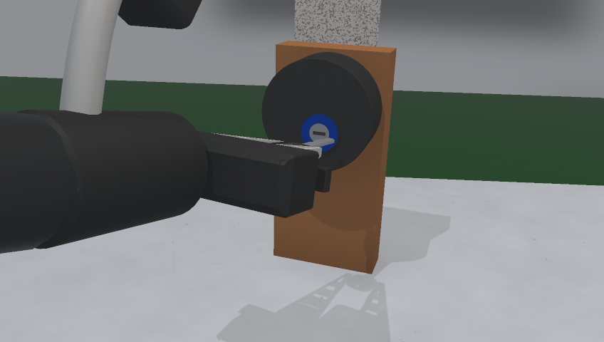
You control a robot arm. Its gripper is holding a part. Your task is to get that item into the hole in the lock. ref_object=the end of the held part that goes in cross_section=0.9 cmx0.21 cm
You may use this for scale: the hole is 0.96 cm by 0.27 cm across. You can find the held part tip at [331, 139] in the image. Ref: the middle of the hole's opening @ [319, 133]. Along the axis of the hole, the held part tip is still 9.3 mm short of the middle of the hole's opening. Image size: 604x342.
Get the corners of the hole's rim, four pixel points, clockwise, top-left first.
[312, 131], [325, 132], [325, 136], [312, 134]

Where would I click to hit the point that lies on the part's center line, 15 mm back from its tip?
[319, 142]

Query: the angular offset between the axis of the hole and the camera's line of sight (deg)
23

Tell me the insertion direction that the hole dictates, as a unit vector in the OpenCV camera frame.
[0.31, -0.32, 0.89]

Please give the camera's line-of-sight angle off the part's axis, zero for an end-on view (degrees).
33

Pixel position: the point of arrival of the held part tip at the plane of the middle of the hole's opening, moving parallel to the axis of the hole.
[334, 136]

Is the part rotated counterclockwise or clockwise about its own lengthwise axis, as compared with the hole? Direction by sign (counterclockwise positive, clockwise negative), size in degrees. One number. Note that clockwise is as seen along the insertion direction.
0

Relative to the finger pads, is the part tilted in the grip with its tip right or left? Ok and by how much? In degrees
7° right

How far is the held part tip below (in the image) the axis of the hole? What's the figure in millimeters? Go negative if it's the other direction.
1.0

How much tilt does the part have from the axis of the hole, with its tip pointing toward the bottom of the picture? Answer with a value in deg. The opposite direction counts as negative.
6

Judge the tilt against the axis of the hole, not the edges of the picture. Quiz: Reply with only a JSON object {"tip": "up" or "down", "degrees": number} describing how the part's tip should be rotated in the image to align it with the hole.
{"tip": "up", "degrees": 6}

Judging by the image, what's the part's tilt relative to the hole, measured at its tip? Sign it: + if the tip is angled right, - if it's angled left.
16°
